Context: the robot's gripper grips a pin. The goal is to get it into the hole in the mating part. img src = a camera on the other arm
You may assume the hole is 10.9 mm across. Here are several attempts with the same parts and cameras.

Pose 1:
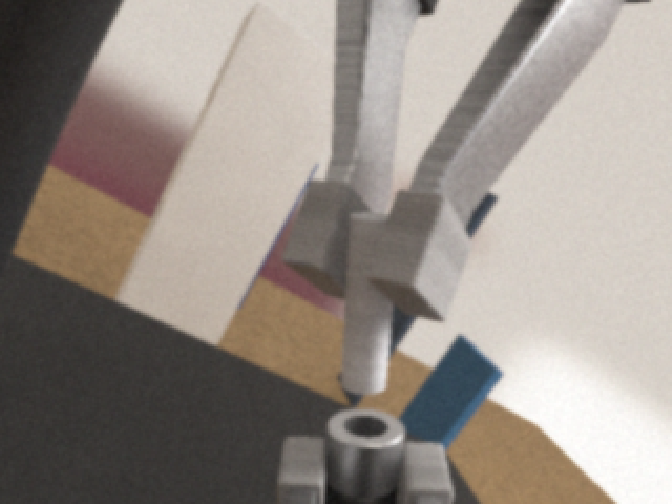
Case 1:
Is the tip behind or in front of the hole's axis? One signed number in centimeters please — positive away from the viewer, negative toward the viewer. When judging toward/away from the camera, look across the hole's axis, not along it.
0.0

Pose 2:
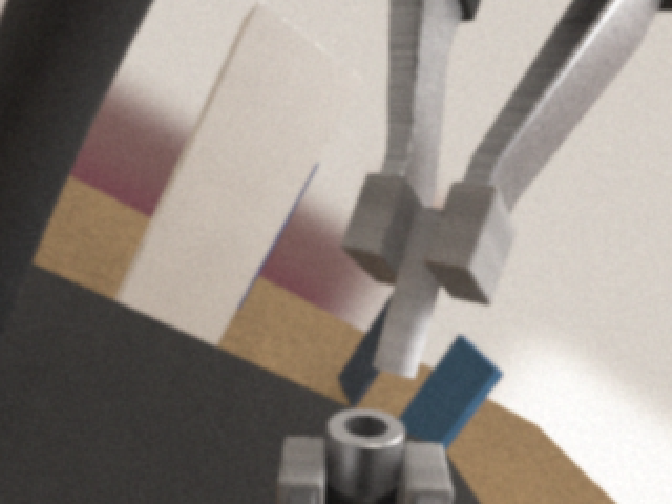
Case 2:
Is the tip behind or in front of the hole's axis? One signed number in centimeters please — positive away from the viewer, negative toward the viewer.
0.6

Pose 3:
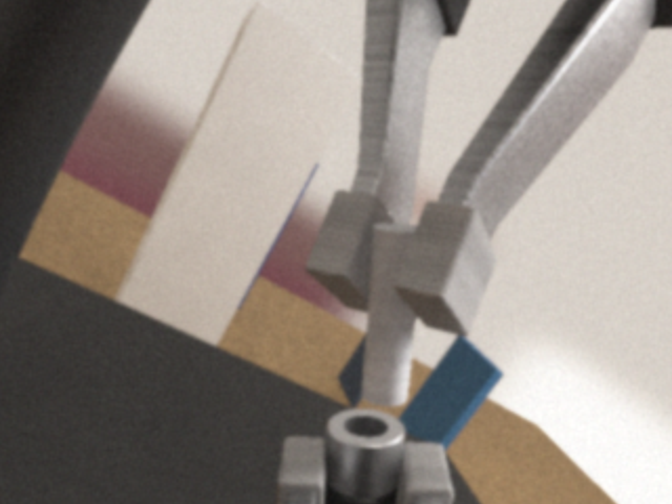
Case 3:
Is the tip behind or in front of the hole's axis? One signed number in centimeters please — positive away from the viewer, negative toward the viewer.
-0.2

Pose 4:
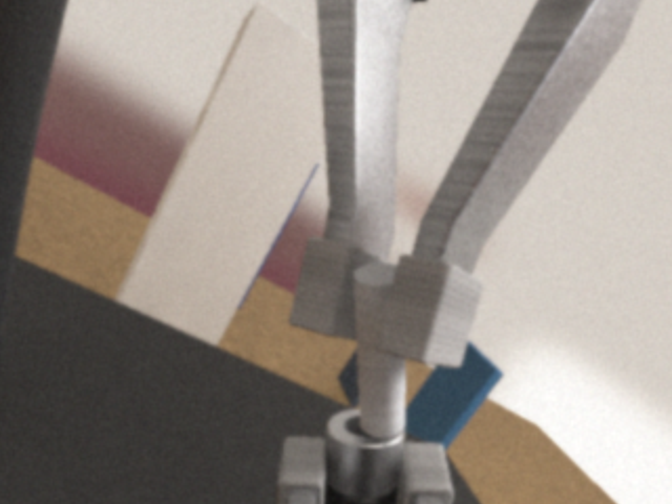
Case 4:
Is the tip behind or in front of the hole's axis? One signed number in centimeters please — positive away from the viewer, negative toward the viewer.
-0.2

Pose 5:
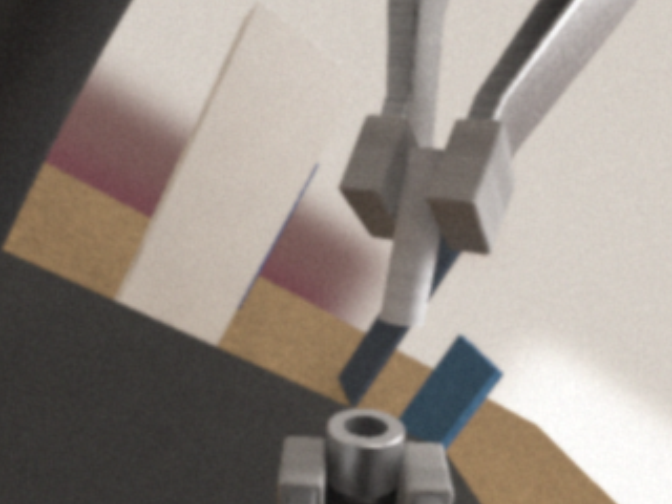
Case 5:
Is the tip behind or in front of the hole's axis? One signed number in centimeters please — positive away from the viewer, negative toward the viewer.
1.0

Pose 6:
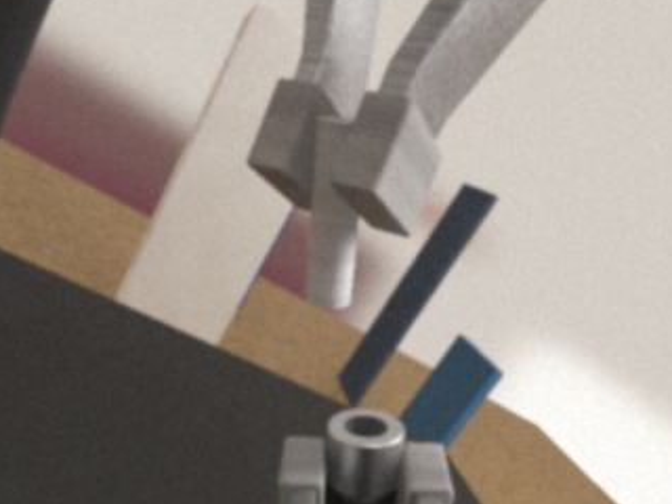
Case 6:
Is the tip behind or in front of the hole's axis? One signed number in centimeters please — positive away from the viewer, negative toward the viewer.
0.9

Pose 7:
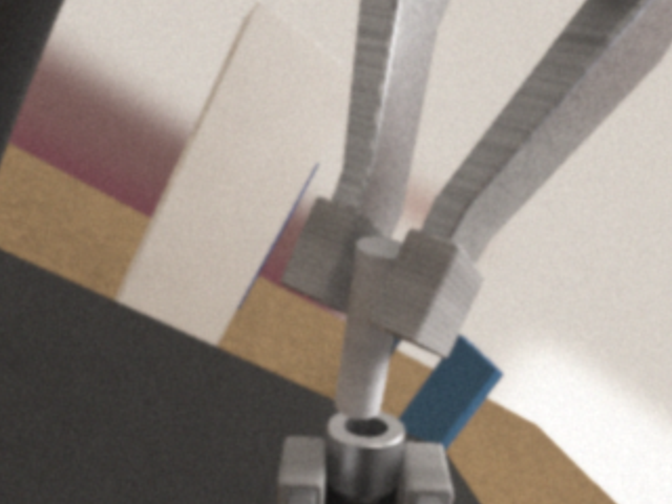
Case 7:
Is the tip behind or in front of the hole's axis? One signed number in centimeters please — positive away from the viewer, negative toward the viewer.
-0.5

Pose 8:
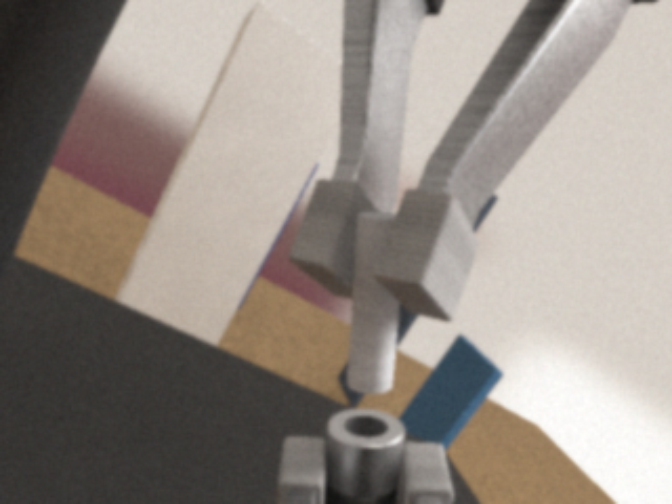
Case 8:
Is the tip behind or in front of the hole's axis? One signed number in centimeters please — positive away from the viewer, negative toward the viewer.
0.0
